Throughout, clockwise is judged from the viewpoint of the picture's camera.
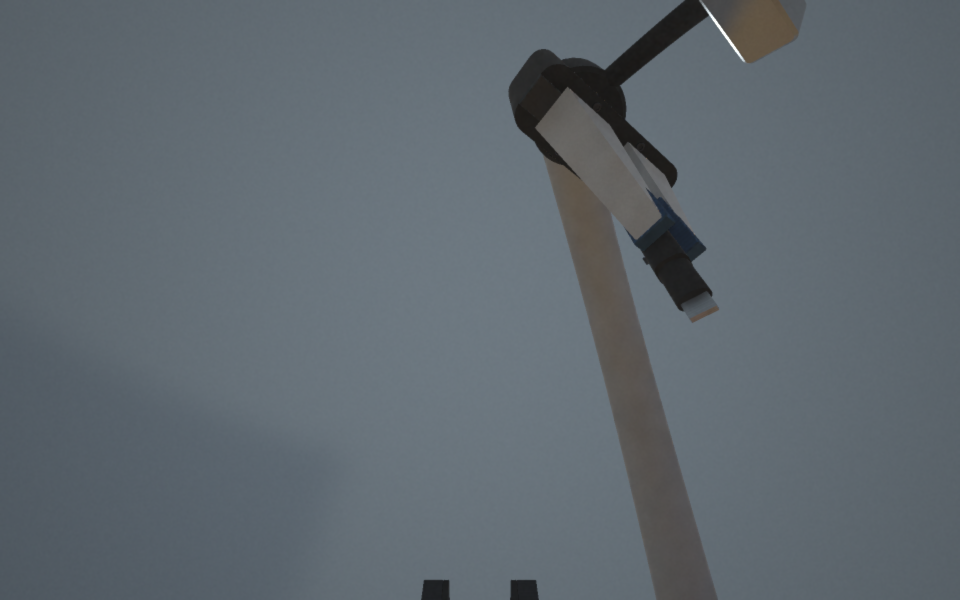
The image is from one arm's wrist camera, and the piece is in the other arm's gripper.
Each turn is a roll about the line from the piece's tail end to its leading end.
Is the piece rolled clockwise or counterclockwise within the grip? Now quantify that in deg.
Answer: clockwise, 15°
